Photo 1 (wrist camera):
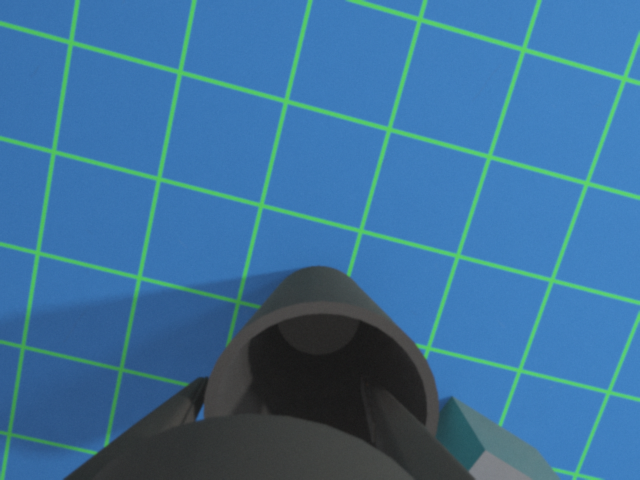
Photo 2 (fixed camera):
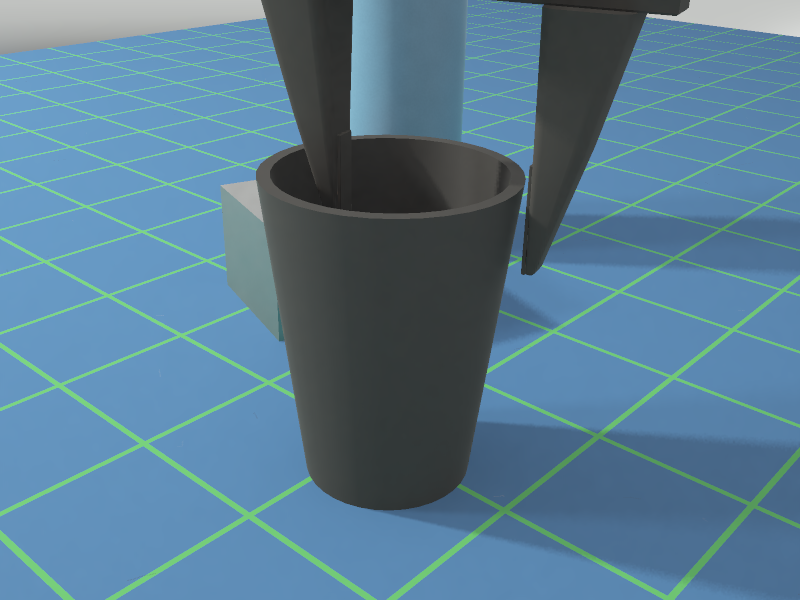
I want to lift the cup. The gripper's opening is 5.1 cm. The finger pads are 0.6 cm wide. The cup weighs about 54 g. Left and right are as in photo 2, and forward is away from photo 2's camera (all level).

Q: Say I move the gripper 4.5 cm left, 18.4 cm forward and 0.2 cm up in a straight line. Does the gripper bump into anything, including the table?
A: Yes
